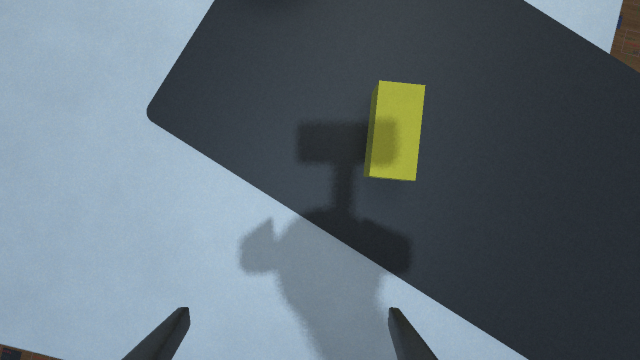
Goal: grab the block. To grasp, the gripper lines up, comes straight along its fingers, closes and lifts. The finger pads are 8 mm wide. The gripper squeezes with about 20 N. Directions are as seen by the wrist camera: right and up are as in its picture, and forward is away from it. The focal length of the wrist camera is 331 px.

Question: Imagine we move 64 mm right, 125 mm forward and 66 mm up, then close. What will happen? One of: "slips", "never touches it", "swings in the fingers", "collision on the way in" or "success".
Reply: success
